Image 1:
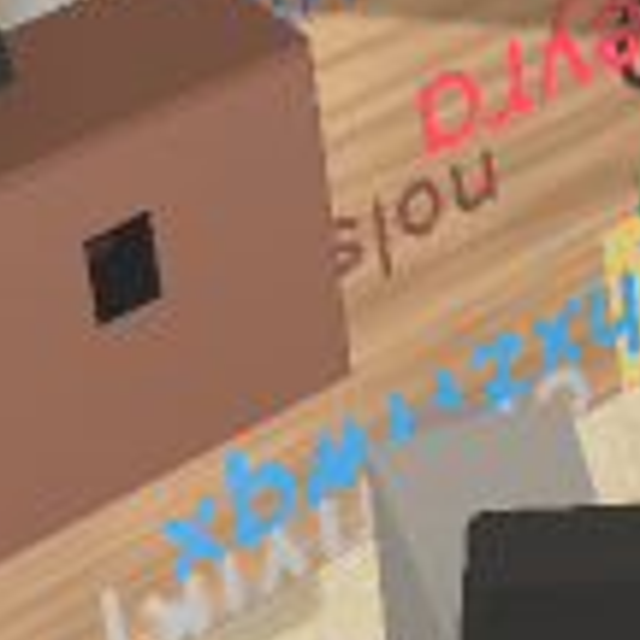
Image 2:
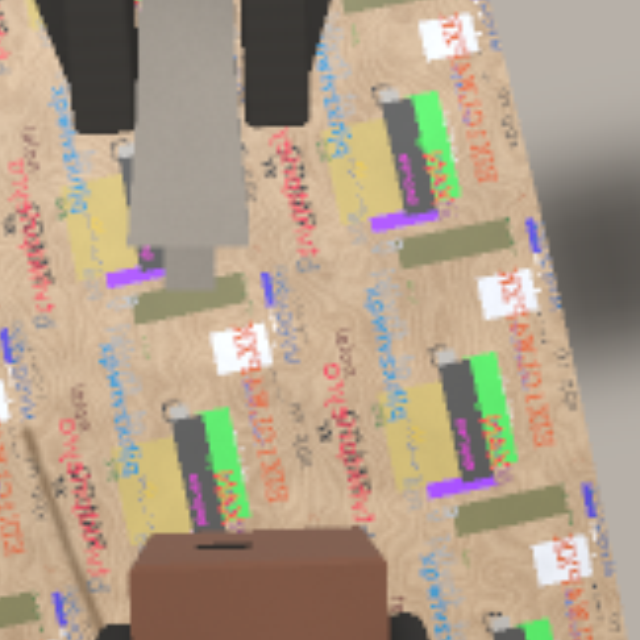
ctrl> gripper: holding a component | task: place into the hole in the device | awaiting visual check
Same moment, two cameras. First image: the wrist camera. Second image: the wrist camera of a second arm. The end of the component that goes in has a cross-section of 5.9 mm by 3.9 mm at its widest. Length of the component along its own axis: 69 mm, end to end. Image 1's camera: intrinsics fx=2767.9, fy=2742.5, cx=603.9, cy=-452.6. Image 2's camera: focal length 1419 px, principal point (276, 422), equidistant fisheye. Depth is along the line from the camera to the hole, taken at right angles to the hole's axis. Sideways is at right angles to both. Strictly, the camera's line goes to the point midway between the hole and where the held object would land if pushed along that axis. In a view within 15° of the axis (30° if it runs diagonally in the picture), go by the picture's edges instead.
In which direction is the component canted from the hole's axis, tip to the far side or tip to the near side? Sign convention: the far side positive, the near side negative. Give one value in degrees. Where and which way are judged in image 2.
21
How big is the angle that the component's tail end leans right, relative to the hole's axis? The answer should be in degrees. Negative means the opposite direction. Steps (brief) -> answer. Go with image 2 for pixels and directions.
Tip at (190, 285)
30 mm back along its center line: (187, 32)
If it were straight, that would be at (182, 38)
The difference has a component of 6.1 px right
At about 8.61 px/mm, that's 6.1 / 8.61 = 0.7 mm
Its tail end leans asin(0.7 / 30) = 1° that way, so its tip points left
Final answer: 1
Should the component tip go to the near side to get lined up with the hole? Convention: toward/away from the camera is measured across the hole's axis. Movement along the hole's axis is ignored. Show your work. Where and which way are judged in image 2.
Image 2: tip at (190, 285), hole at (224, 546)
Image 1: tip at (445, 443), hole at (123, 269)
Let g be the gap along the axis, d the offset away from image 2's camera, and s the offset to the right in image 2
s ≈ -2.8 mm
In image 2 it looks 30.8 mm out along the axis: 0.99 g + 0.13 d = 30.8
In image 1 it looks -4.8 mm across the axis (down is positive): -0.89 d + 0.47 s = -4.8
Solving: g = 30.6 mm, d = 3.9 mm
Final answer: yes
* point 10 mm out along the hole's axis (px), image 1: (203, 342)
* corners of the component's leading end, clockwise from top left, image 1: (407, 411), (474, 394), (481, 475), (415, 492)
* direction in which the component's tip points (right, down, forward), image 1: [-0.30, -0.37, 0.88]
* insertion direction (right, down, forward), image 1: [-0.62, -0.26, 0.74]
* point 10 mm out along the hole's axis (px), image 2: (220, 460)
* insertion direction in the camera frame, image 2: [0.04, 1.00, 0.04]
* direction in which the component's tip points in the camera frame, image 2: [-0.01, 0.92, 0.39]
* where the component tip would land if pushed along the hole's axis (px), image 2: (200, 543)
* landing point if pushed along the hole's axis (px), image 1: (170, 206)
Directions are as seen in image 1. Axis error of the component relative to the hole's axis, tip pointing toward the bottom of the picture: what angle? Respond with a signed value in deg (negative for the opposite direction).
-19
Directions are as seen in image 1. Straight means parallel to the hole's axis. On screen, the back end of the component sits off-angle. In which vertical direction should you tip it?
Up
